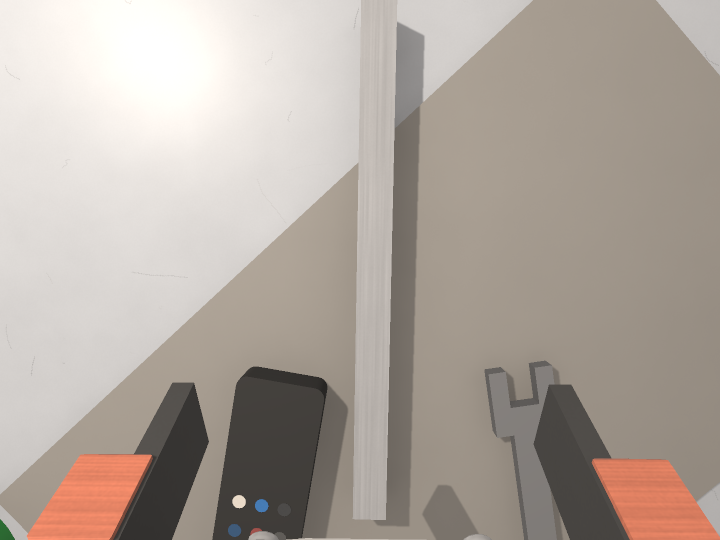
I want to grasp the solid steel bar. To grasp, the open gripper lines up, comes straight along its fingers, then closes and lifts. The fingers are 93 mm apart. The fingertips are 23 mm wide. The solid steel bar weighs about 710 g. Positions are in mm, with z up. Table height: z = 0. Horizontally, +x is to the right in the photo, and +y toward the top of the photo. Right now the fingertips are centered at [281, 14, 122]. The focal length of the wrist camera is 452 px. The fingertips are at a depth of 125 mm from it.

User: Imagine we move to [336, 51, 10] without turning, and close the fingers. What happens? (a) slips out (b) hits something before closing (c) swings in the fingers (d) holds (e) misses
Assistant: b

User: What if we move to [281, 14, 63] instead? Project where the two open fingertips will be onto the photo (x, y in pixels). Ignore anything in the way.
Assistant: [255, 355] and [485, 356]

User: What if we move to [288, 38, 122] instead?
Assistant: [225, 327] and [567, 328]
